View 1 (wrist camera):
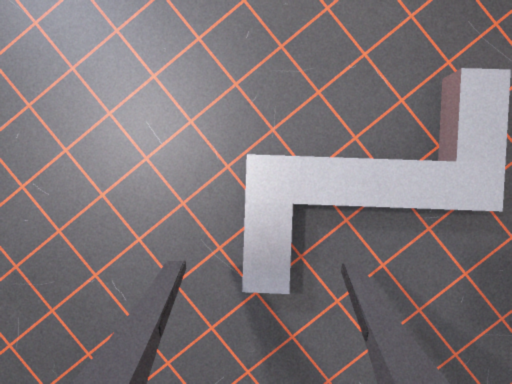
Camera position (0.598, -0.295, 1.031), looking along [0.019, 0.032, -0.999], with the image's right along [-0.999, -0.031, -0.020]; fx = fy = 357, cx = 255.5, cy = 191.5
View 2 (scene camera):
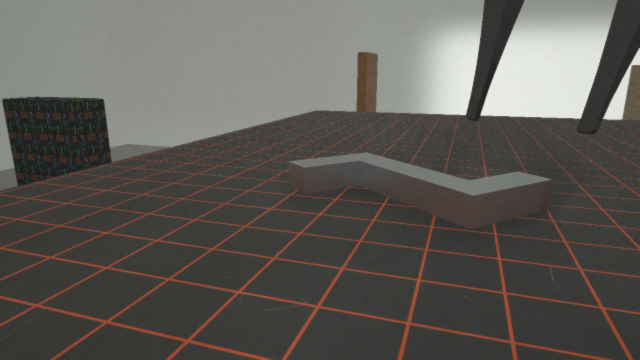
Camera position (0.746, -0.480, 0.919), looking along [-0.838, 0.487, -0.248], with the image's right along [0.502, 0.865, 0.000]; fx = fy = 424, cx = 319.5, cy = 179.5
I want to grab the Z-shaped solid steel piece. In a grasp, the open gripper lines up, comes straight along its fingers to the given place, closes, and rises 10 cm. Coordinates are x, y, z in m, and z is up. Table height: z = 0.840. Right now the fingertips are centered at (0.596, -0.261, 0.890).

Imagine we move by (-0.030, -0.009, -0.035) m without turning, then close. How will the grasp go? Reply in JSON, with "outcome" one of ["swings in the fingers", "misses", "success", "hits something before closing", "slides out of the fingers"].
{"outcome": "hits something before closing"}

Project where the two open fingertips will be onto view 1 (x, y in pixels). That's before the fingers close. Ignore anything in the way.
(261, 231) and (387, 233)

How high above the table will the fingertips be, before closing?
0.015 m

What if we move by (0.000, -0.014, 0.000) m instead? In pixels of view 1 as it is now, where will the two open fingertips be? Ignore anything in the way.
(186, 230) and (342, 233)

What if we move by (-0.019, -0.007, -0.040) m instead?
(240, 234) and (362, 236)

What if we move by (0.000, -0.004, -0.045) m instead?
(204, 237) and (323, 239)
